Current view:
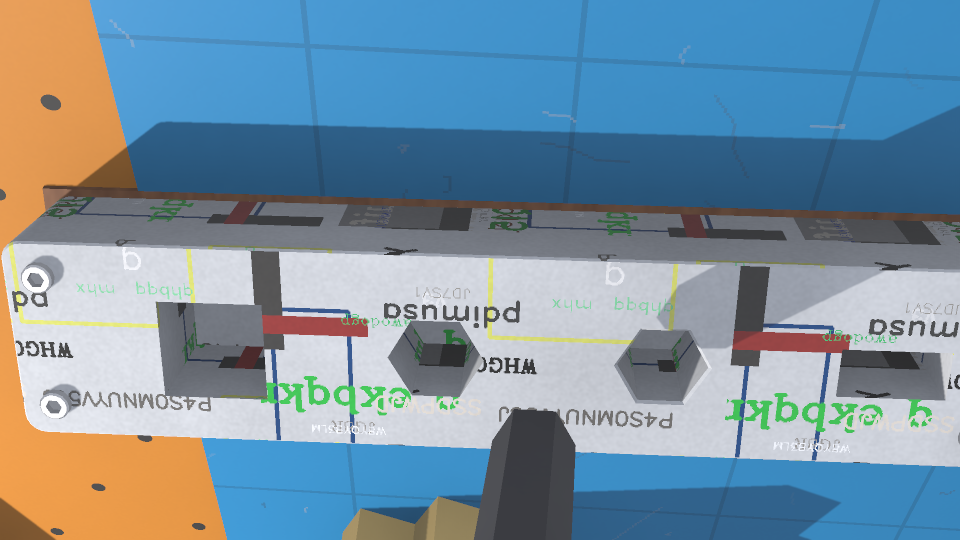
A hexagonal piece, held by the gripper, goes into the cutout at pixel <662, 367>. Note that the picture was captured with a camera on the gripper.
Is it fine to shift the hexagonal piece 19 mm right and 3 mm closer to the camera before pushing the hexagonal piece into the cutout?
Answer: Not yet. Tilt the hexagonal piece's rear end 2 degrees right and 3 degrees farther from the camera, pivoting on its tip. Then make that move, and push it straight in.
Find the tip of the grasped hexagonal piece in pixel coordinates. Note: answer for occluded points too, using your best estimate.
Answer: (533, 442)
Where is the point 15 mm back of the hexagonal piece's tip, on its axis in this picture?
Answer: (527, 497)
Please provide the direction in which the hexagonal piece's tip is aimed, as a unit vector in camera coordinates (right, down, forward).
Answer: [0.10, -0.33, 0.94]
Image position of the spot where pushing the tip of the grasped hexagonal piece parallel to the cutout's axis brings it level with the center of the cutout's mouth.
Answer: (535, 395)
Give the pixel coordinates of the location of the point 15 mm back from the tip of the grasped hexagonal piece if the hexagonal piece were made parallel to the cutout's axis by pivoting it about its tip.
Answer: (532, 502)
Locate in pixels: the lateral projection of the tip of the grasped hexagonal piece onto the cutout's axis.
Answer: (671, 412)
